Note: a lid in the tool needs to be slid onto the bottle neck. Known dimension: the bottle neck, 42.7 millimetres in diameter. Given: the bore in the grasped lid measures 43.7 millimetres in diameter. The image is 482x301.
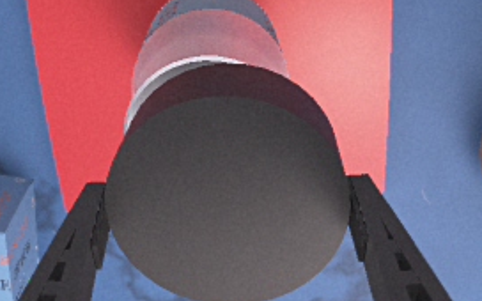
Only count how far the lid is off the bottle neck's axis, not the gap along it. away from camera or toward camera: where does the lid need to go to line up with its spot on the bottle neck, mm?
away from camera, 2 mm
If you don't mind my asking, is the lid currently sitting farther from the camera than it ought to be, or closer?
closer
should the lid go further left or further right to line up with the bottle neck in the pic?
further left
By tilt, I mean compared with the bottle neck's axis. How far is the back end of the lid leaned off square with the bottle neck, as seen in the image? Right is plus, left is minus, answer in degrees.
-3.6°
